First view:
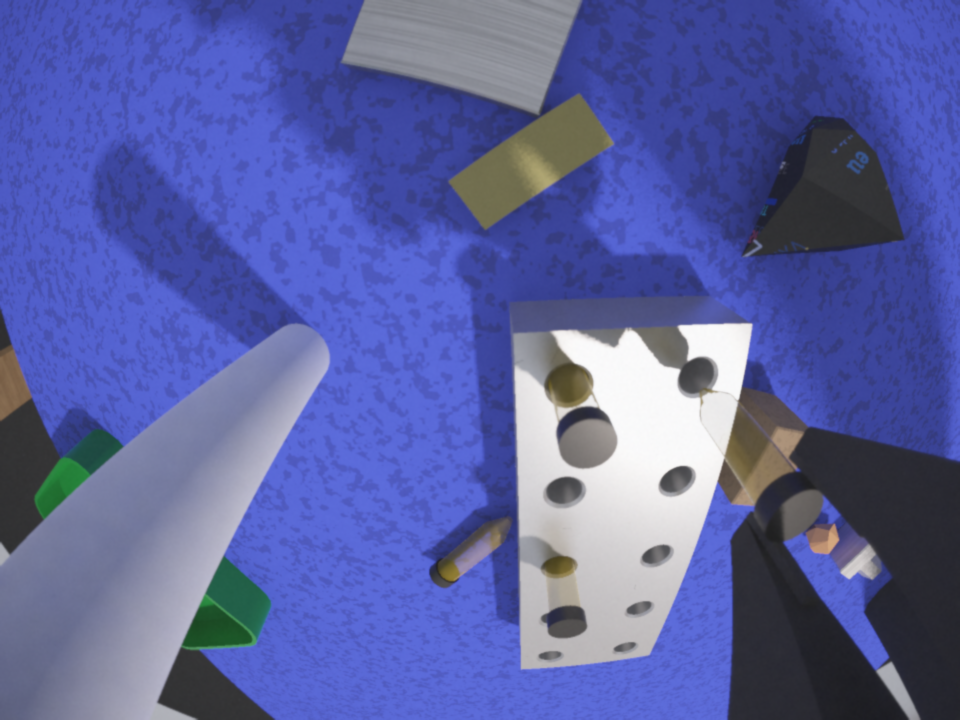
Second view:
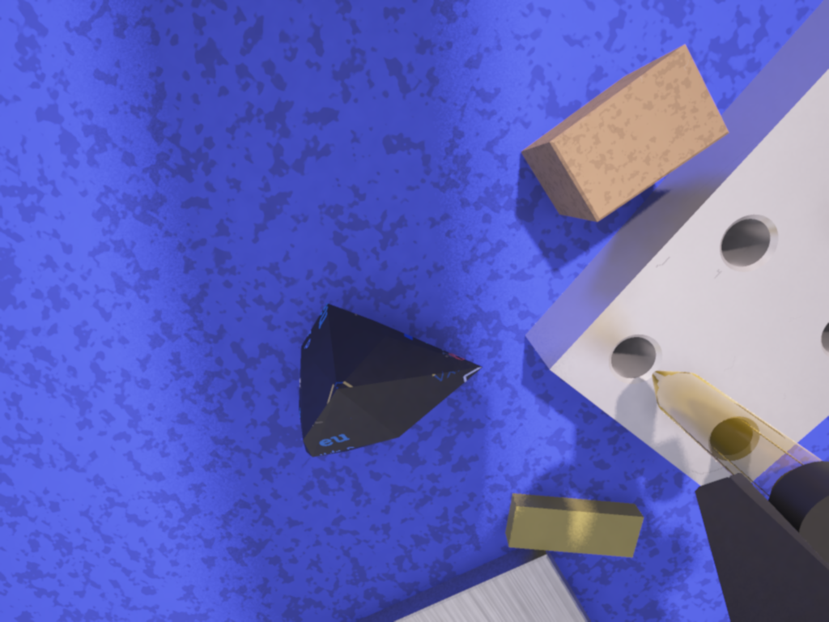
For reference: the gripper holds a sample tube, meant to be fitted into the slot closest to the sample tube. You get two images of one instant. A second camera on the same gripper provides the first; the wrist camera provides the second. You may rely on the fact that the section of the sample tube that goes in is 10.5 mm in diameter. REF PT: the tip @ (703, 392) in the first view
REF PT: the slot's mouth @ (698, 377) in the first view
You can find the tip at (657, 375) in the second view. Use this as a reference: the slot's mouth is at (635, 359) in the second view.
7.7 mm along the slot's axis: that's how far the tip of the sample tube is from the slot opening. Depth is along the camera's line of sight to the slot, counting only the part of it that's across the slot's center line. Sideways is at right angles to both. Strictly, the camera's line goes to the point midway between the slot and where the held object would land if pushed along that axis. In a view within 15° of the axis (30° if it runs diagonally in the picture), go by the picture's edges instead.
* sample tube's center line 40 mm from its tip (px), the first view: (778, 493)
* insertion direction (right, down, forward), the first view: [0.02, -0.41, 0.91]
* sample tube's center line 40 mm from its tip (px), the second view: (802, 491)
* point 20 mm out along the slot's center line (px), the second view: (681, 395)
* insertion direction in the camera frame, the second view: [0.01, -0.27, 0.96]
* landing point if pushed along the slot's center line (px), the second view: (641, 362)
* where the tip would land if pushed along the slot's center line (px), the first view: (692, 379)
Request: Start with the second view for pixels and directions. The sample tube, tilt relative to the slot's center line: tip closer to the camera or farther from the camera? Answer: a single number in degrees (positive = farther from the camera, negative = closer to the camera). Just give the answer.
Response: -1
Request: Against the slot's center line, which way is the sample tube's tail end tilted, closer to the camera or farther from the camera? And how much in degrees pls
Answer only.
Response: farther, 1°
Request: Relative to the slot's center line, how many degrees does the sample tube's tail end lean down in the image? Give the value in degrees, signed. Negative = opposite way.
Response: 0
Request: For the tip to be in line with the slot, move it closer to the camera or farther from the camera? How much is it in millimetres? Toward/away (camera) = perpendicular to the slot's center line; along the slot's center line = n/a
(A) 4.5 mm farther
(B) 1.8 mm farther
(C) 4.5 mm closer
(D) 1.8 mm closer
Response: D
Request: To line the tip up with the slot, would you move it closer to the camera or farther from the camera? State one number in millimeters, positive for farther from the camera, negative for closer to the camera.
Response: -1.8
